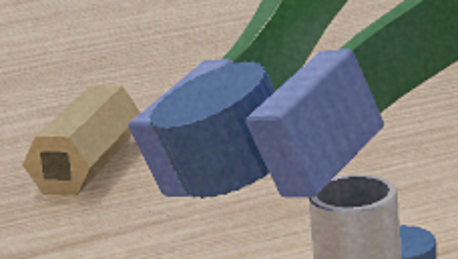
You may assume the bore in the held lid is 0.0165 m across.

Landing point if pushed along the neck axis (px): (241, 183)
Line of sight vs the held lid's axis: 68°
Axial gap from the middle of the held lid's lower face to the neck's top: 3.7 mm
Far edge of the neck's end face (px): (349, 173)
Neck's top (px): (352, 191)
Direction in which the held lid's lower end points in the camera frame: [0.38, 0.87, 0.31]
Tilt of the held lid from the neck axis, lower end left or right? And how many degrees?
19° right
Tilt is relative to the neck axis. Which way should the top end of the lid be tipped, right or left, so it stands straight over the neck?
It should be tipped right.
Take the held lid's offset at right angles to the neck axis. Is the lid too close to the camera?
No.
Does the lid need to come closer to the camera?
Yes.
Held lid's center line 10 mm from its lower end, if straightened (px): (234, 106)
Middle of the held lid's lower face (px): (240, 162)
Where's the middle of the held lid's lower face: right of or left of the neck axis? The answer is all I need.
Left
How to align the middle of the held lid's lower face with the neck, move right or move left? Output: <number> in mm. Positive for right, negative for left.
18.1
